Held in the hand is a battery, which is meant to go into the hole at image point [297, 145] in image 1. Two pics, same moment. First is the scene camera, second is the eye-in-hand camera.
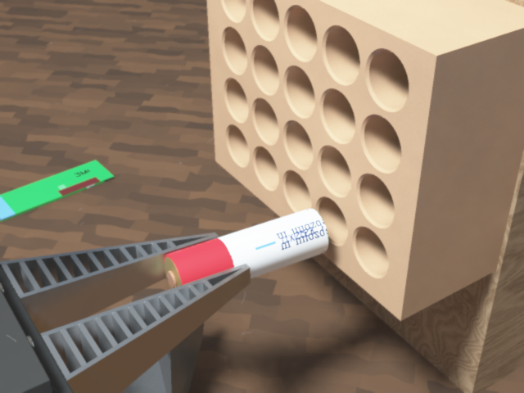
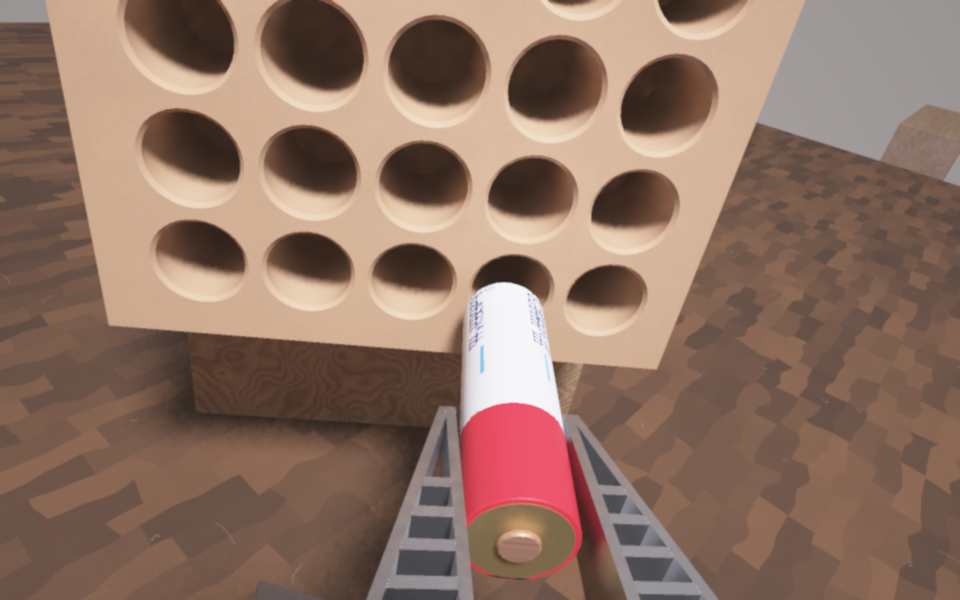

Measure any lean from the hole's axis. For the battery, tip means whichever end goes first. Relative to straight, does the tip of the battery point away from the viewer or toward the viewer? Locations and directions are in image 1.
toward
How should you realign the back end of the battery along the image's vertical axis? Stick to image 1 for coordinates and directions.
Tilt it down
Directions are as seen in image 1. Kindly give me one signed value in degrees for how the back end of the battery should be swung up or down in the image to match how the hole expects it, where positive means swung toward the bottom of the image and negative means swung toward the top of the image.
+4°
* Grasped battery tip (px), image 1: (316, 230)
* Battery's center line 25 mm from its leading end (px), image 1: (268, 246)
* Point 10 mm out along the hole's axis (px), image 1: (279, 151)
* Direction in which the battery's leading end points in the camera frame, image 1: [0.88, -0.27, 0.40]
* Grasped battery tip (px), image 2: (503, 316)
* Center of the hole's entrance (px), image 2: (423, 188)
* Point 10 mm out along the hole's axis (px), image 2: (423, 205)
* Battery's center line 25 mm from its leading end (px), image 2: (507, 375)
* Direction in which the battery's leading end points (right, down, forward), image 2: [0.00, -0.52, 0.86]
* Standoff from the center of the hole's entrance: 6.5 mm
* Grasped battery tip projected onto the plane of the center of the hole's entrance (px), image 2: (500, 303)
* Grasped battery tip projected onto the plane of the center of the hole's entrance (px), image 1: (327, 225)
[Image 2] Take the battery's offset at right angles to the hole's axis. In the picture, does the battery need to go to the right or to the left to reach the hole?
It needs to go to the left.
